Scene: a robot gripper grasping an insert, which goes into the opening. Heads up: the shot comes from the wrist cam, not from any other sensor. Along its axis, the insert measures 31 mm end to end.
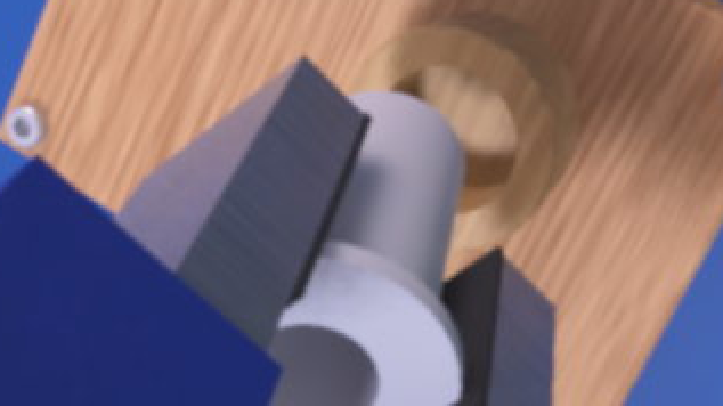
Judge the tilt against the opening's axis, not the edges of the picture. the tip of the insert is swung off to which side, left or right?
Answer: left

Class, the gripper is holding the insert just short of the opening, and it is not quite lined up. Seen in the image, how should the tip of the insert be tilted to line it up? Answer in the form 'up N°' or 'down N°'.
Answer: down 16°

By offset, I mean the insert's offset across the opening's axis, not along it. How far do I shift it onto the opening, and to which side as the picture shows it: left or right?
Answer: 2 mm to the right

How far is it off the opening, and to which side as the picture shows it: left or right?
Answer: 2 mm to the left

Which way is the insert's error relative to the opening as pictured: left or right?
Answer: Left

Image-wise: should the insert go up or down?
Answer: Down

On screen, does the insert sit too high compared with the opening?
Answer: Yes
